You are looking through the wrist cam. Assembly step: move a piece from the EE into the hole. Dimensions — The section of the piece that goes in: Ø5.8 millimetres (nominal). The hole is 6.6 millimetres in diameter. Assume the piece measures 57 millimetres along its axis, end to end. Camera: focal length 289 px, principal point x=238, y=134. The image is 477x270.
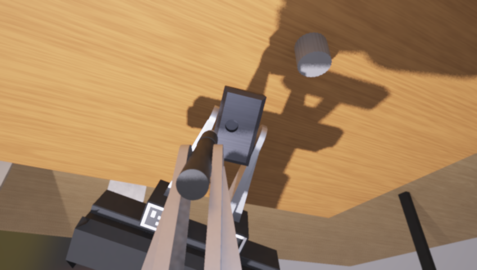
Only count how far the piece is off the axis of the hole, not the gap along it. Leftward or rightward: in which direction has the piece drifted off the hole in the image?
Leftward
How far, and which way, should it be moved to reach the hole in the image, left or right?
9 mm right
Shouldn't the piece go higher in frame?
Yes
